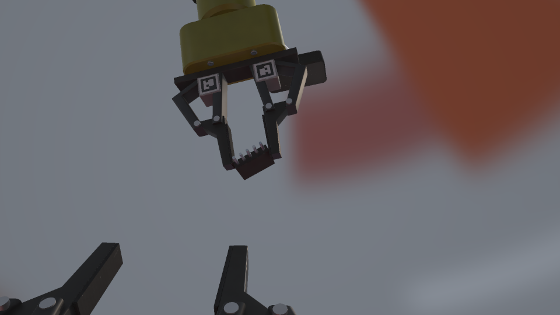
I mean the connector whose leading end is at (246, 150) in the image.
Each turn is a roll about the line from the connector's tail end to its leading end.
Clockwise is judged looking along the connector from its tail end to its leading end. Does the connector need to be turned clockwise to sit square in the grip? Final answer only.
No
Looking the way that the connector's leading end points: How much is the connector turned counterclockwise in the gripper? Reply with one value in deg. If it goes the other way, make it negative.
-17
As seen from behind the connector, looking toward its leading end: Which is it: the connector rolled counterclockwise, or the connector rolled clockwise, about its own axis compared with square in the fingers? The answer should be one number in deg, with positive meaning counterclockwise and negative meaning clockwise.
-17
